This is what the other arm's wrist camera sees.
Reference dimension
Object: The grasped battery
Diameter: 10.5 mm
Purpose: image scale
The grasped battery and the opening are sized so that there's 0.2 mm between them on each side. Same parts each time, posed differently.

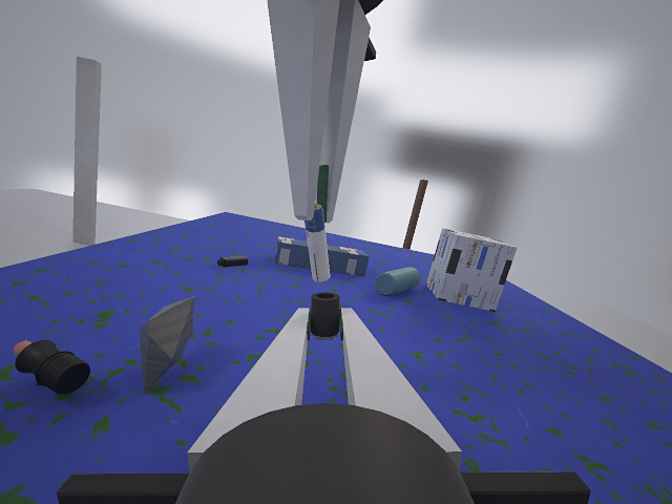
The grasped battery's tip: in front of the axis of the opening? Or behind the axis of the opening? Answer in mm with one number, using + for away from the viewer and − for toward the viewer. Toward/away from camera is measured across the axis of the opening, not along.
-3.5
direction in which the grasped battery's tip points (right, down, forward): [0.09, 0.86, 0.50]

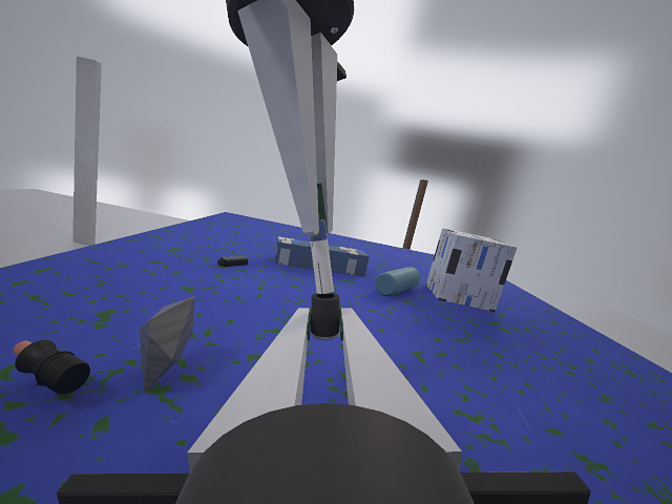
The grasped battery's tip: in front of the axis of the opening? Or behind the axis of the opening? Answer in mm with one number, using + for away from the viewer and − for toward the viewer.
2.4
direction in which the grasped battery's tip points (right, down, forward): [0.12, 0.99, 0.06]

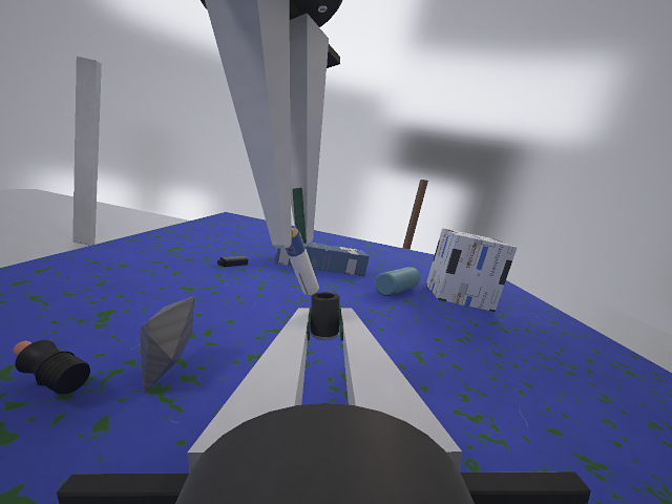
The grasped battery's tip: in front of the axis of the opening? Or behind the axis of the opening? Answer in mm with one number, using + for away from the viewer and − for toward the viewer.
4.8
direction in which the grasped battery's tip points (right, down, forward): [0.22, 0.75, 0.63]
